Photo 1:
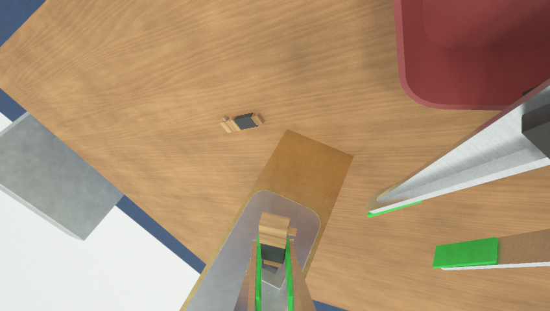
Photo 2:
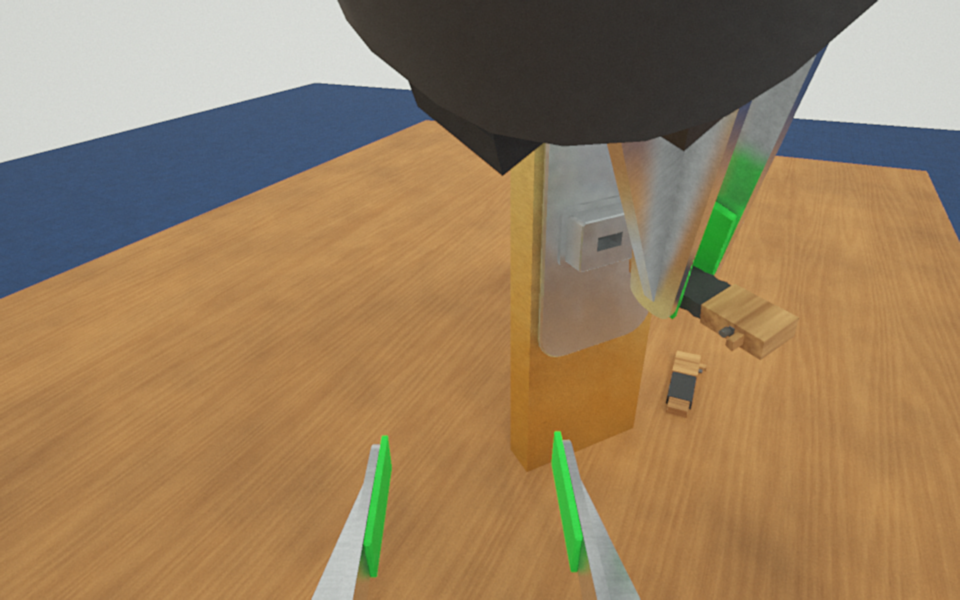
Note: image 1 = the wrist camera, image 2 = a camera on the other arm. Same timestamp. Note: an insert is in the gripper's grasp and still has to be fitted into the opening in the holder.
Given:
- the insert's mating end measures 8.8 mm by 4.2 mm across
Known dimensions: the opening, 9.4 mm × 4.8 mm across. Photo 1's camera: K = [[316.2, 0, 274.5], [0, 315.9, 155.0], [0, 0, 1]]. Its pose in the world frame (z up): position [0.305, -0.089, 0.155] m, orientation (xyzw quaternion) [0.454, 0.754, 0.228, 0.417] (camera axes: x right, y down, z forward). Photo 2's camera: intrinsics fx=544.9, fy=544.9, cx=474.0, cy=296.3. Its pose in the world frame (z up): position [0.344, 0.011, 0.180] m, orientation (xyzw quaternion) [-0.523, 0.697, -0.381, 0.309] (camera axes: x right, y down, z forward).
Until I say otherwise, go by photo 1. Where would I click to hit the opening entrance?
(269, 266)
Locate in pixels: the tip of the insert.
(273, 262)
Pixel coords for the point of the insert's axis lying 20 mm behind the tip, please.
(273, 245)
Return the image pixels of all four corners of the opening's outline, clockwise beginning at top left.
(263, 259), (278, 266), (275, 274), (259, 266)
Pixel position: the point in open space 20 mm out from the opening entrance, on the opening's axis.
(272, 255)
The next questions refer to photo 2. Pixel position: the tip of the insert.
(639, 258)
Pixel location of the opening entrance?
(609, 241)
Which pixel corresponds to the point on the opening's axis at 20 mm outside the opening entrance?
(654, 268)
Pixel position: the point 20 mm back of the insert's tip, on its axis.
(696, 291)
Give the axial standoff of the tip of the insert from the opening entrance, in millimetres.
15.7
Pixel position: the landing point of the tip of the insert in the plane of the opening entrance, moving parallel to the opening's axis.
(606, 238)
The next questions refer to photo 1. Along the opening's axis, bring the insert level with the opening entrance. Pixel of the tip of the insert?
(270, 270)
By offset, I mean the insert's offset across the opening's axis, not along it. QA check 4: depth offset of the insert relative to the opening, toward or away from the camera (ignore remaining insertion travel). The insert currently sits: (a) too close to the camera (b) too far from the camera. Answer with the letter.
a
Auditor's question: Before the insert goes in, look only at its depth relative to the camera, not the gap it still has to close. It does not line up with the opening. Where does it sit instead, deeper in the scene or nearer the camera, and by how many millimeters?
Nearer the camera, 1.8 mm
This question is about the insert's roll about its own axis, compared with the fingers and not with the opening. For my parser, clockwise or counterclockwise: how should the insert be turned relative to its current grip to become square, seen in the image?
counterclockwise
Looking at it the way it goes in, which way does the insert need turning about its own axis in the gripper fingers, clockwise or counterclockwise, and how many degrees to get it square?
15° counterclockwise
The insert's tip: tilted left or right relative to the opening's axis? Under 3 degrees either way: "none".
Right
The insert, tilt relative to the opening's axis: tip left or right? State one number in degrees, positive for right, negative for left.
+5
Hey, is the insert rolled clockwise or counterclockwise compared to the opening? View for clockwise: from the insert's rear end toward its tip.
Counterclockwise
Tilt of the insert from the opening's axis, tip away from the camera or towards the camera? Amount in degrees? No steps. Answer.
3 degrees towards
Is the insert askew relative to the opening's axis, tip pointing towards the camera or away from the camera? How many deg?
3 degrees towards
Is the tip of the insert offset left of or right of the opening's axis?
Right
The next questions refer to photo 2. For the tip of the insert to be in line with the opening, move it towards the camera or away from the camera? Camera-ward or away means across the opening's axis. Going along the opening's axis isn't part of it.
Away
